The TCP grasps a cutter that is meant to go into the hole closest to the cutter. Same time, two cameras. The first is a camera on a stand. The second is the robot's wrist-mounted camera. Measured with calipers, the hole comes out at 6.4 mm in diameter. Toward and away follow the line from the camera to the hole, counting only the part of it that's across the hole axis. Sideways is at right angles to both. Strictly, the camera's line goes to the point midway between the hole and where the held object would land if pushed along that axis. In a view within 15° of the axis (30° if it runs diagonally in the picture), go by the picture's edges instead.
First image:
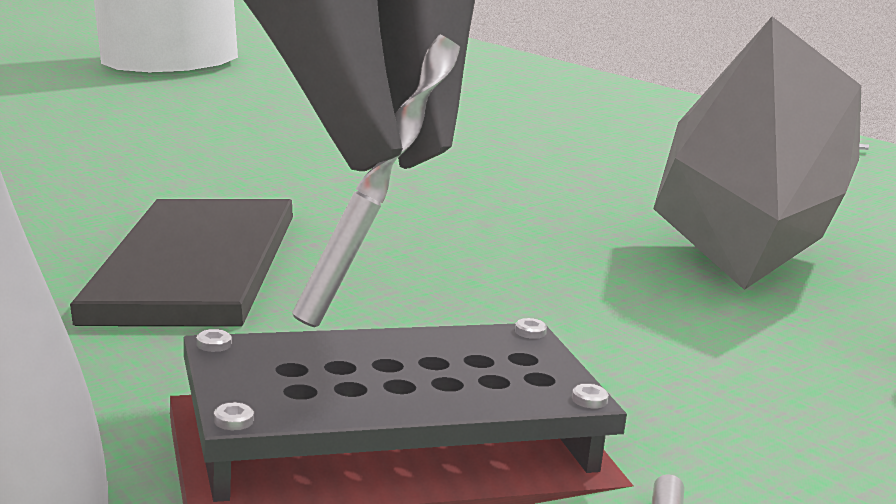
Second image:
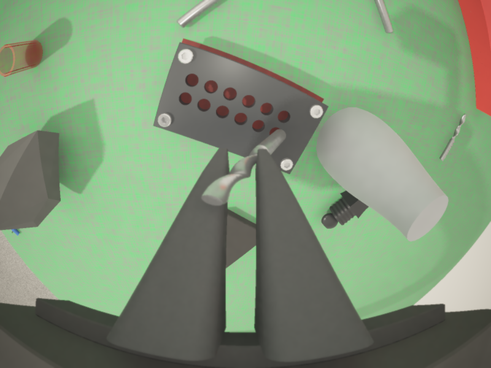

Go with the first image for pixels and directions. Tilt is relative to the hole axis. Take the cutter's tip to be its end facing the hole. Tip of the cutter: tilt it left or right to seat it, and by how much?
Right by 24°

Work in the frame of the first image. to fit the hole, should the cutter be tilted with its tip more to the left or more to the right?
right

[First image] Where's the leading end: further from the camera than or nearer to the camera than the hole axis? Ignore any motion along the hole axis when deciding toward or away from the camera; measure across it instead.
nearer

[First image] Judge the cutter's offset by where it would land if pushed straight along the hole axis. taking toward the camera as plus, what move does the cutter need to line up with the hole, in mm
-2.6 mm

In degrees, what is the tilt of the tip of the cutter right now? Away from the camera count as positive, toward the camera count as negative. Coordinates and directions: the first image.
-12°

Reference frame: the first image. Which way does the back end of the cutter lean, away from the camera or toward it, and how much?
Away from the camera, 12 degrees.

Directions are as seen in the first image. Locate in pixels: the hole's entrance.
(291, 370)

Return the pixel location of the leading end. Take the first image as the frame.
(304, 321)

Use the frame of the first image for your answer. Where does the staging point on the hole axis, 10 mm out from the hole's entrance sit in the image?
(294, 322)

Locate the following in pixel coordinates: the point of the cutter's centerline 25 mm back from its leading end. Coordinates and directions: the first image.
(364, 204)

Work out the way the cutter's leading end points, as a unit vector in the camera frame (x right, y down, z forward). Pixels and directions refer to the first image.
[-0.46, 0.88, 0.06]

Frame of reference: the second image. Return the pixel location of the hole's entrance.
(275, 133)

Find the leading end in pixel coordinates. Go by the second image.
(280, 135)

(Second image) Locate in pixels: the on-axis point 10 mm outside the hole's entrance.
(279, 140)

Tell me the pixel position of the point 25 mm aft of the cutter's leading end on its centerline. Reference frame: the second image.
(262, 151)

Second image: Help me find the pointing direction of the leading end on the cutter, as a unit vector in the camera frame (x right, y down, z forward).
[0.40, -0.44, 0.81]

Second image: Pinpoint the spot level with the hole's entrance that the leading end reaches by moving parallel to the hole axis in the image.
(275, 127)

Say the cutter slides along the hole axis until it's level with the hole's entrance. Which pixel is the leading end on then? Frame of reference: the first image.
(301, 376)
